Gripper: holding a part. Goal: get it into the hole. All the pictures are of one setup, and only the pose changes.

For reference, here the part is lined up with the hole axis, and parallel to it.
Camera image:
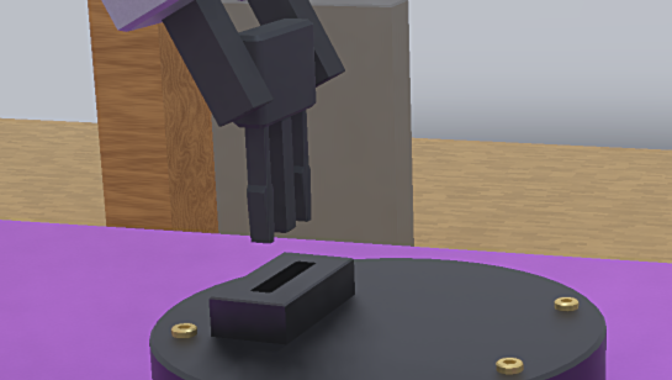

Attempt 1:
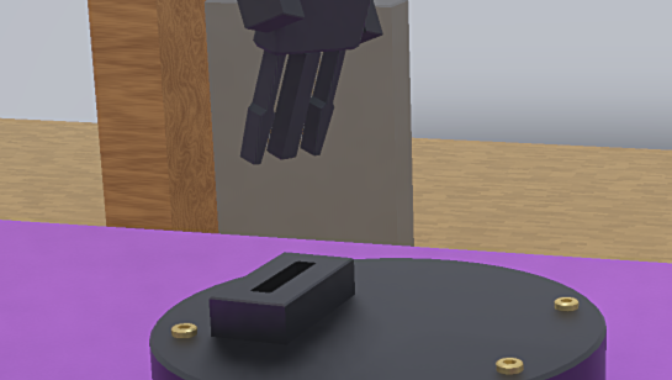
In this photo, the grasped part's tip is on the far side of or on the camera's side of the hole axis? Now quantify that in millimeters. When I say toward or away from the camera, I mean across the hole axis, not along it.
far side, 6 mm
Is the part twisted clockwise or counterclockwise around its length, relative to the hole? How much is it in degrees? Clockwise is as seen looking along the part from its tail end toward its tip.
clockwise, 18°
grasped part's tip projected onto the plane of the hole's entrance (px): [286, 268]

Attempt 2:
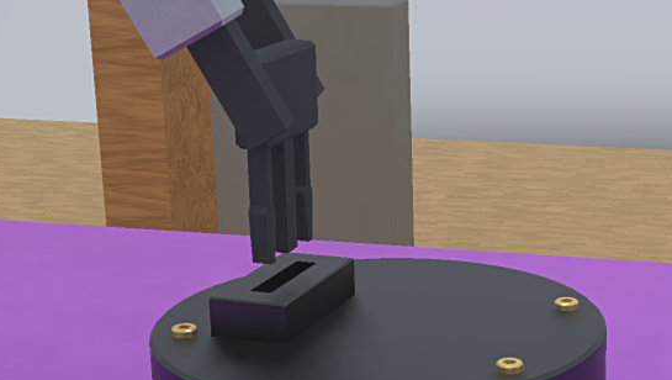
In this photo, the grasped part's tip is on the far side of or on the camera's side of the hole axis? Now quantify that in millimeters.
0 mm
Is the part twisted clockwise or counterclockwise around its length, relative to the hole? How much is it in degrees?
0°
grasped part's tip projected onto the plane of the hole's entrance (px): [284, 276]

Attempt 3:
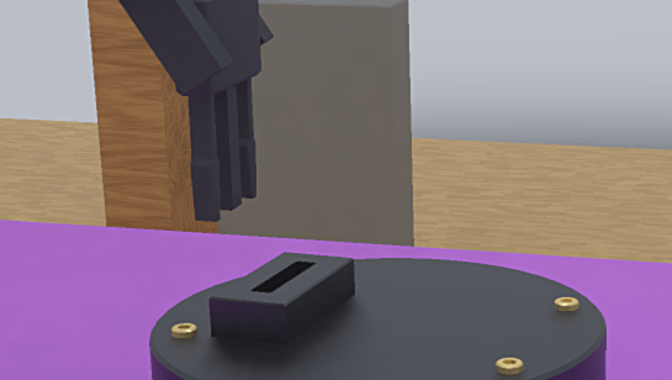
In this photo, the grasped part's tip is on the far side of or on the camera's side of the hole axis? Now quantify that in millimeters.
camera's side, 20 mm
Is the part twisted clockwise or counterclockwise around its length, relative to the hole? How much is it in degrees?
counterclockwise, 4°
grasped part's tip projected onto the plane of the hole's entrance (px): [232, 306]

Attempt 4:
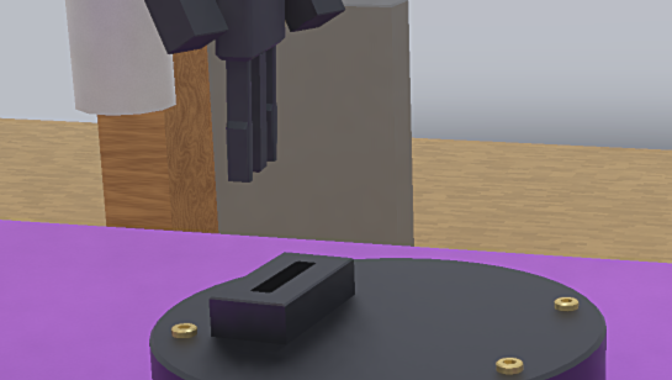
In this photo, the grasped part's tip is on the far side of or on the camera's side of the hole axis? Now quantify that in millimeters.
camera's side, 7 mm
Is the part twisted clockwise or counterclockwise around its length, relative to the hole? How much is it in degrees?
counterclockwise, 10°
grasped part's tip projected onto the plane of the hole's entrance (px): [259, 286]

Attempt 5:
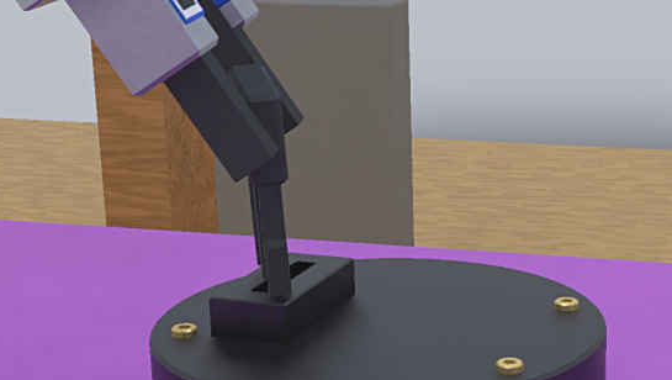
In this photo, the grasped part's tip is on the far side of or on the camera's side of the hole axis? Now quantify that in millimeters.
camera's side, 4 mm
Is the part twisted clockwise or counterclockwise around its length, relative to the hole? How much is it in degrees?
counterclockwise, 34°
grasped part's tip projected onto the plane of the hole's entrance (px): [274, 282]

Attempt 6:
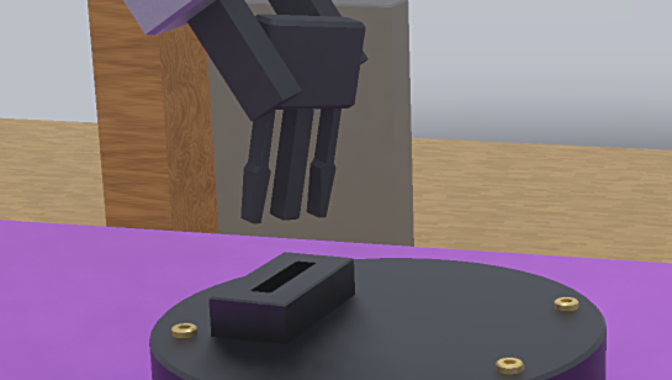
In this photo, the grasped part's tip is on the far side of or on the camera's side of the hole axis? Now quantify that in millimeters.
far side, 5 mm
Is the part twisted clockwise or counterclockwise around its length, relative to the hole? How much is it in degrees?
clockwise, 25°
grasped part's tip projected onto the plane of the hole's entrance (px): [286, 270]

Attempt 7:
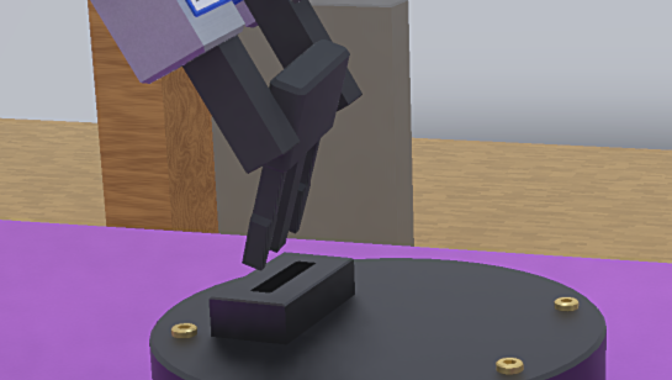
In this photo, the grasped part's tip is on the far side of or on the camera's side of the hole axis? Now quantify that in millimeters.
camera's side, 4 mm
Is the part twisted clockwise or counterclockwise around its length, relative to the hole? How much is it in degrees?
counterclockwise, 4°
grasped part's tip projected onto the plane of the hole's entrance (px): [273, 282]
